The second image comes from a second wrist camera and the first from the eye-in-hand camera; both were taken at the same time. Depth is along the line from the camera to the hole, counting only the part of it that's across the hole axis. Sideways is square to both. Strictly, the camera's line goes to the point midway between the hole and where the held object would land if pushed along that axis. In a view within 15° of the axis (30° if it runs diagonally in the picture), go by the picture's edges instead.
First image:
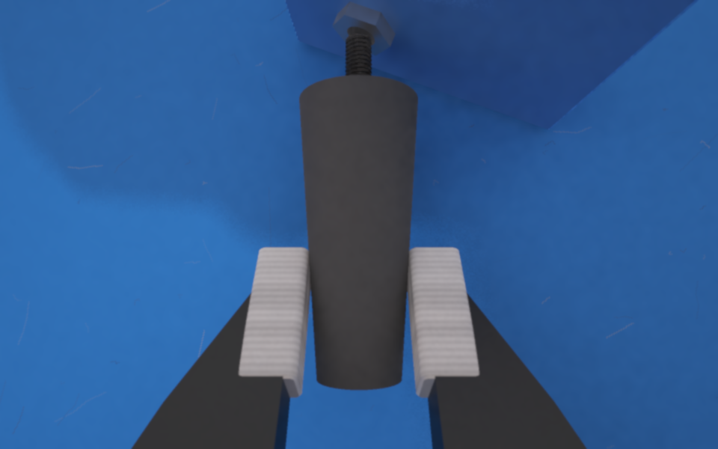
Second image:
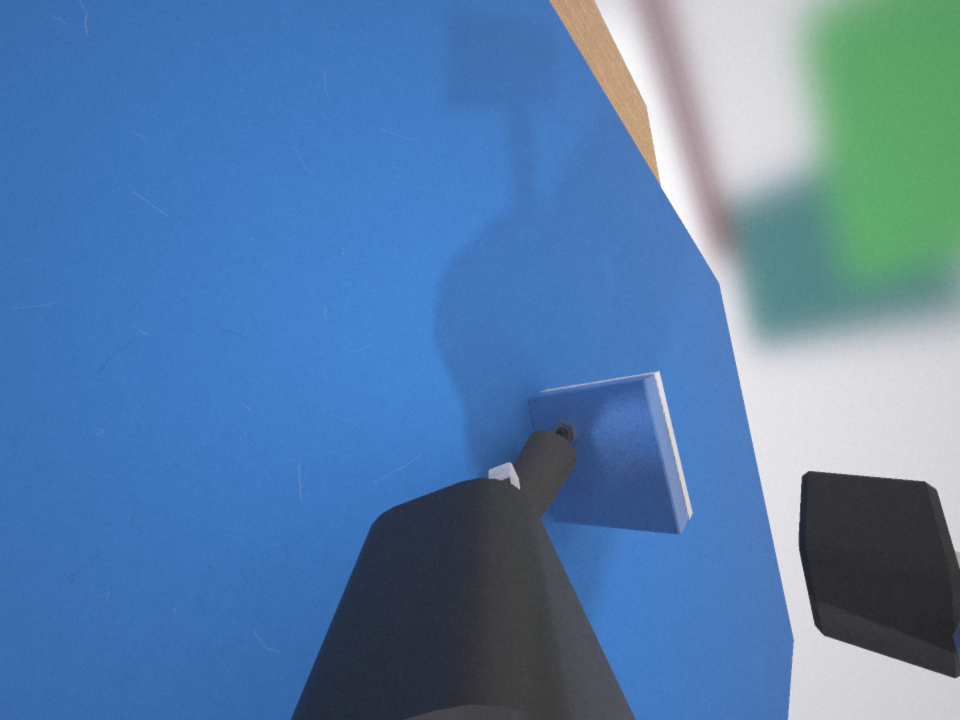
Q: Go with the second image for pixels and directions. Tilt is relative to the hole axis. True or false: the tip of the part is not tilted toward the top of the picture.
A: False

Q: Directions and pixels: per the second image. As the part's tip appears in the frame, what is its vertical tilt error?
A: Tip tilted up
